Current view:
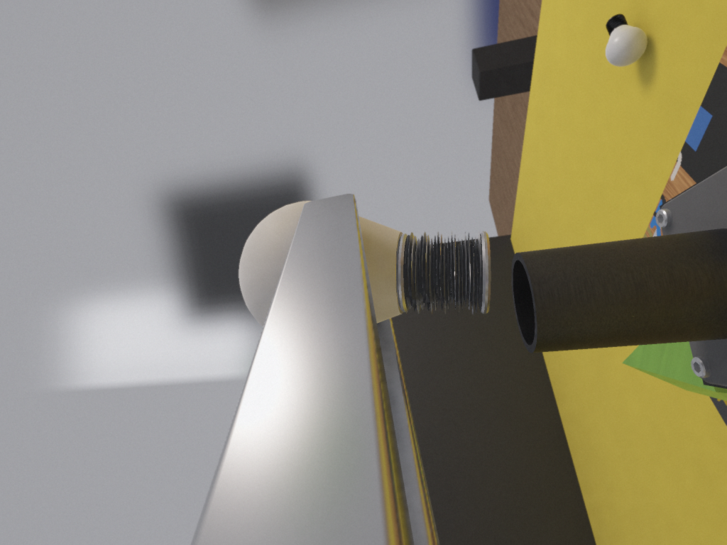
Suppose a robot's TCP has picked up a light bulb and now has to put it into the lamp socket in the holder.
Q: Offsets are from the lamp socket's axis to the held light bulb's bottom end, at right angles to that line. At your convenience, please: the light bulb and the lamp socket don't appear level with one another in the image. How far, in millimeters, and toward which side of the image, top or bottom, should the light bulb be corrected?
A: Toward the bottom, 10.2 mm
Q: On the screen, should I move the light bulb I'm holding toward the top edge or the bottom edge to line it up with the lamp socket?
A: bottom
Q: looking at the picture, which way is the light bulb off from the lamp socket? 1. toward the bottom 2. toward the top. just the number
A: 2
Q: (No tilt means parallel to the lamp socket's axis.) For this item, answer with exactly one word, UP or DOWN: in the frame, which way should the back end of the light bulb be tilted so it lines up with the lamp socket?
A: DOWN
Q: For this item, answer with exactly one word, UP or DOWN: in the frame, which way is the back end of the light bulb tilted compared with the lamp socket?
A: UP
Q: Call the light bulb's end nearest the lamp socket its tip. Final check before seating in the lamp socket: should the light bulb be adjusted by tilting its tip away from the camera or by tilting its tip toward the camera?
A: It should be adjusted by tilting its tip 3° away from the camera.
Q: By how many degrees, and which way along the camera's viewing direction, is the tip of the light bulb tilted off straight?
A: 3° toward the camera
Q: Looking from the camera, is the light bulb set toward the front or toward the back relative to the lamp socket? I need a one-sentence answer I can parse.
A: It is set toward the front.
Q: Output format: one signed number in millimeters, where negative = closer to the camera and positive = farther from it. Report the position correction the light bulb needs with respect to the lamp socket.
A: 11.3
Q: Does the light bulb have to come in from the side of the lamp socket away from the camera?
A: No
